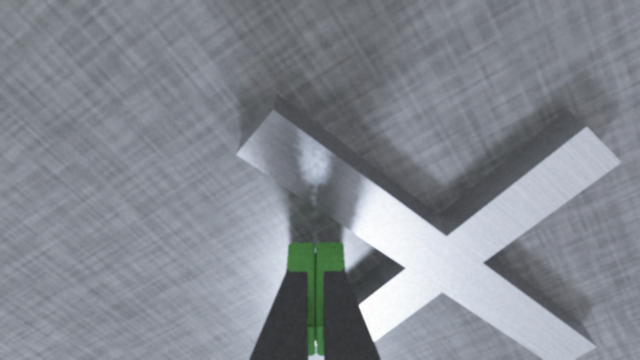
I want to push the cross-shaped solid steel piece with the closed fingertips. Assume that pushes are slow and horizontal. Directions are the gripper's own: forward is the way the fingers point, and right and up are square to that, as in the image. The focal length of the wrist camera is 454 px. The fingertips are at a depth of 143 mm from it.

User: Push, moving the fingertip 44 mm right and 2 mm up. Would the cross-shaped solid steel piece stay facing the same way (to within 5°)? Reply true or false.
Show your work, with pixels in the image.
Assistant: The push goes from [316, 257] to [456, 250].
In the image, it goes mostly right.
The center of mass is at [440, 253].
The push's line passes through the center of mass.
Pushing right, through the center of mass, slides it with almost no turn.
Answer: true
